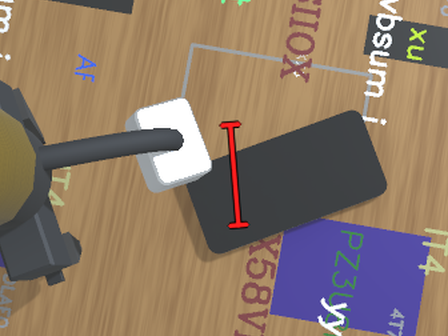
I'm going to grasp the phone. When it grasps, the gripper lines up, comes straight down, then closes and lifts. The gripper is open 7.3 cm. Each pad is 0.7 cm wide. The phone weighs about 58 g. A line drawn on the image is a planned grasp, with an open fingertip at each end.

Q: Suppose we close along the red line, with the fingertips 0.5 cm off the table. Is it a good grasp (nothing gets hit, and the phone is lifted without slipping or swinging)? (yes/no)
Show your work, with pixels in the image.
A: Open fingertips: [230, 124] and [238, 225]
Way in: a finger hits the phone at [242, 225].
Answer: no
